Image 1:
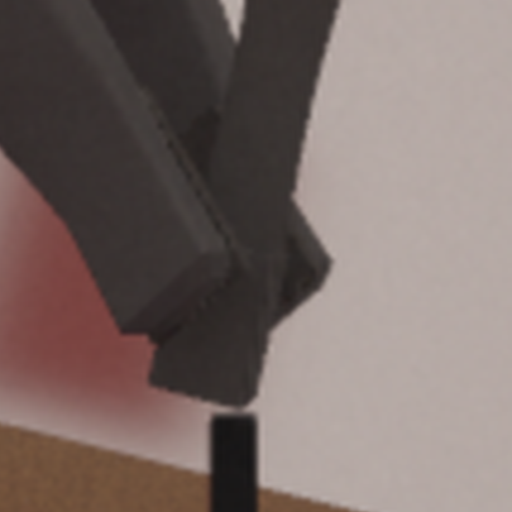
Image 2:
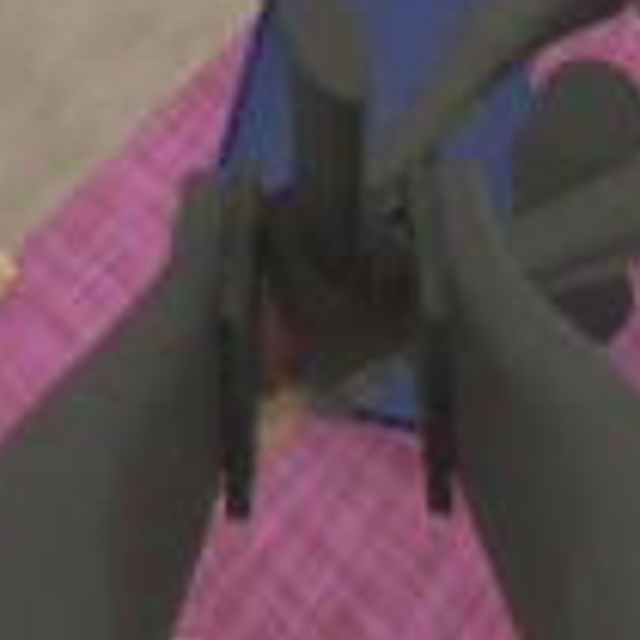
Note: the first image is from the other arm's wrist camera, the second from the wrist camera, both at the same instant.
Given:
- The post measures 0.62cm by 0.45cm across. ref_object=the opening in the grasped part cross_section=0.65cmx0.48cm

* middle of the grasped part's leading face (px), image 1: [202, 391]
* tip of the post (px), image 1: [233, 413]
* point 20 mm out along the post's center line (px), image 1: [233, 255]
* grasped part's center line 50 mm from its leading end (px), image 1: [289, 9]
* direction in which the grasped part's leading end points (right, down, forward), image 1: [-0.22, 0.97, -0.03]
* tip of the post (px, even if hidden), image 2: [311, 283]
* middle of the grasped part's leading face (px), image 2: [334, 313]
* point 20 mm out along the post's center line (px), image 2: [335, 236]
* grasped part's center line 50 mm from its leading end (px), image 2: [323, 65]
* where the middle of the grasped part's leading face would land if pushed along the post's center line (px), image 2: [331, 318]
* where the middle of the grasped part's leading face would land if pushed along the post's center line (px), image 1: [202, 413]
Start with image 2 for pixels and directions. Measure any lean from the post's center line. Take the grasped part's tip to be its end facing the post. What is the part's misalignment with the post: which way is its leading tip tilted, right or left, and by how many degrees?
Right, 8 degrees
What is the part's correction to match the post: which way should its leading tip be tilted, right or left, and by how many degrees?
Left, 8 degrees
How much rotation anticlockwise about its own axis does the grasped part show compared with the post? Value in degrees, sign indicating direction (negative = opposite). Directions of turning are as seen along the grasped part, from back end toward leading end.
-9
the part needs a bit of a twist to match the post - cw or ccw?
ccw
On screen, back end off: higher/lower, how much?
Higher, 10°
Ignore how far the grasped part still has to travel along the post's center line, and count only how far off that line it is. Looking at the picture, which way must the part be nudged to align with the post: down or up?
Up
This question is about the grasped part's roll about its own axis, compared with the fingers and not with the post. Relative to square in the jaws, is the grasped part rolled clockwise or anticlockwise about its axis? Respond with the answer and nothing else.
anticlockwise
